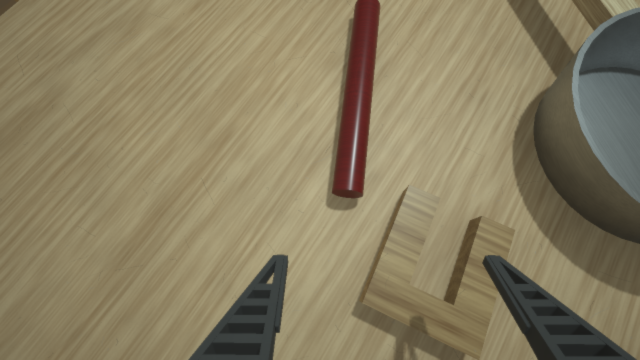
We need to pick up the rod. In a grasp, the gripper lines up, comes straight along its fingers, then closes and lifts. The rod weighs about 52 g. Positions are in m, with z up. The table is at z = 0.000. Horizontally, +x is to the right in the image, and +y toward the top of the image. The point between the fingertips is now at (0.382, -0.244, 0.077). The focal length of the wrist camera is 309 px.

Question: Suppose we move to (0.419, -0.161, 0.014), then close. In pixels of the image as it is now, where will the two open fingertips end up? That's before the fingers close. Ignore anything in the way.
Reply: (353, 142) and (472, 142)

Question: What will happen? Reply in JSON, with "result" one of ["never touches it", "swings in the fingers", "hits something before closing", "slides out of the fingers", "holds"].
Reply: {"result": "hits something before closing"}
